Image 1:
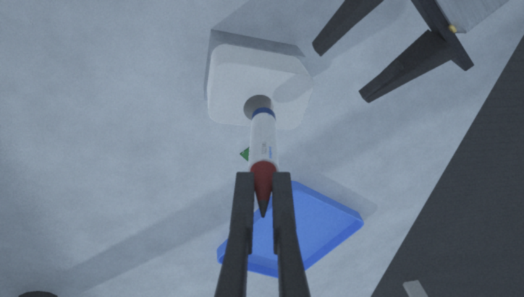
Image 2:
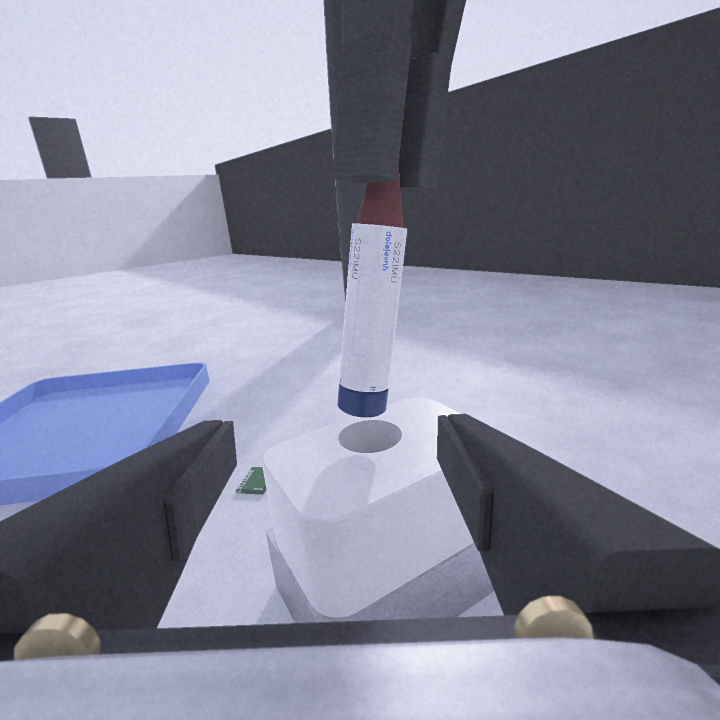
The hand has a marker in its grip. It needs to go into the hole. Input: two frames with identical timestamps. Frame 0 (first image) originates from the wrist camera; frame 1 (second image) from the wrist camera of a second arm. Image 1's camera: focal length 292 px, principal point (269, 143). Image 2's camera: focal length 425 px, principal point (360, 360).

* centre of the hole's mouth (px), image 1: (258, 108)
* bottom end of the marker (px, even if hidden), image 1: (263, 117)
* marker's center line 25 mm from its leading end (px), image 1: (263, 134)
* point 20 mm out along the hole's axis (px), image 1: (263, 122)
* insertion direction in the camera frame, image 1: [-0.19, -0.60, 0.78]
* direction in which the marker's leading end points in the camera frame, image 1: [-0.01, -0.56, 0.83]
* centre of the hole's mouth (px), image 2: (369, 435)
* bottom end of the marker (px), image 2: (361, 408)
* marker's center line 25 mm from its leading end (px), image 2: (368, 342)
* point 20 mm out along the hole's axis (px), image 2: (365, 387)
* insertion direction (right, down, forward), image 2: [0.08, 0.94, 0.34]
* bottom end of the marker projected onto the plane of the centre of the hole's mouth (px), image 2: (364, 436)
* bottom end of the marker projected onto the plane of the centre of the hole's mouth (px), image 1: (261, 109)

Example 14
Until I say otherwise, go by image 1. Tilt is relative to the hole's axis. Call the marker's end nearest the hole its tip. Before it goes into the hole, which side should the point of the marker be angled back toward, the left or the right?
It should be angled back toward the left.

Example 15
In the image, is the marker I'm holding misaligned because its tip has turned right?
Yes

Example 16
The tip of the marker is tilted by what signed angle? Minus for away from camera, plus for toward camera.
-6°

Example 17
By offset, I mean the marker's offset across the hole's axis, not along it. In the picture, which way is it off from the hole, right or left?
right

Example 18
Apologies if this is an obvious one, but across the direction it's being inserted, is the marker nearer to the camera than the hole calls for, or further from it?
further

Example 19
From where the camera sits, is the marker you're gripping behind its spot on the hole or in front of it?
Behind

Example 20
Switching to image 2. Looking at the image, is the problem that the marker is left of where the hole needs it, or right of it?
It's left of it.

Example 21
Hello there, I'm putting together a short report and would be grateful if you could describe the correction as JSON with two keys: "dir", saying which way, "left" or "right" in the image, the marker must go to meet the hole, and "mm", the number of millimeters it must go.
{"dir": "right", "mm": 2.3}
